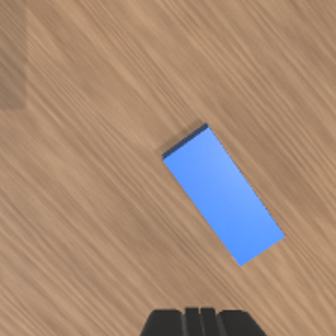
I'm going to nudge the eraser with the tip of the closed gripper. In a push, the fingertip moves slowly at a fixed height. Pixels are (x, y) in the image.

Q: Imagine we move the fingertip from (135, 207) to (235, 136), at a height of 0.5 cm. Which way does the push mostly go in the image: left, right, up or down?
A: right

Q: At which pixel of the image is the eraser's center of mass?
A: (223, 195)

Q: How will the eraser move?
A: It slides, and turns clockwise by about 60° (seen from above).
